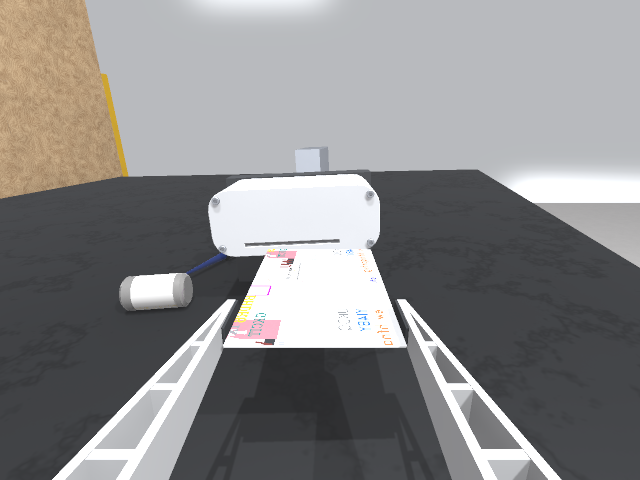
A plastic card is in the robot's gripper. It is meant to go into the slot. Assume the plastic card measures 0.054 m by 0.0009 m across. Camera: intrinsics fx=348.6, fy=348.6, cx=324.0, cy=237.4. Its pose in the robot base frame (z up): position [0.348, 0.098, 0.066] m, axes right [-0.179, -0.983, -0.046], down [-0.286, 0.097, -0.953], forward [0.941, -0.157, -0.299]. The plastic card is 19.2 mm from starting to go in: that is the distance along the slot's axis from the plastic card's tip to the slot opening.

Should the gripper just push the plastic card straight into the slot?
Not yet. Turn the plastic card 2.7° counterclockwise, as seen from its back end. Shift the plastic card 16 mm left and 5 mm away from the camera. Then push it straight in.

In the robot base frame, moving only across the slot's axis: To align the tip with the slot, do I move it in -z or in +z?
-z

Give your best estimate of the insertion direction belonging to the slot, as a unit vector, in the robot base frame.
[0.98, -0.18, 0.00]

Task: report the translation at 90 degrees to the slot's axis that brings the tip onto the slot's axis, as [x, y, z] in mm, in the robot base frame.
[2.9, 16.1, -1.9]

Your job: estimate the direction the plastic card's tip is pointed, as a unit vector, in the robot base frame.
[0.98, -0.18, 0.00]

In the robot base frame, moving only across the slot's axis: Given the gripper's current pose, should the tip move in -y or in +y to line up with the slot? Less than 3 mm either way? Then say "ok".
+y

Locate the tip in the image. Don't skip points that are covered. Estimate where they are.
(319, 249)

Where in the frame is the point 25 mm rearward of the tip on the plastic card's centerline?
(318, 267)

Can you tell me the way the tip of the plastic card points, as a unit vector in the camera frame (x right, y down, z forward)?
[0.00, -0.30, 0.95]

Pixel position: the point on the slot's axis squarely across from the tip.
(288, 254)

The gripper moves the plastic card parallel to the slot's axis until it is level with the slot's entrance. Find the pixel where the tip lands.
(319, 238)
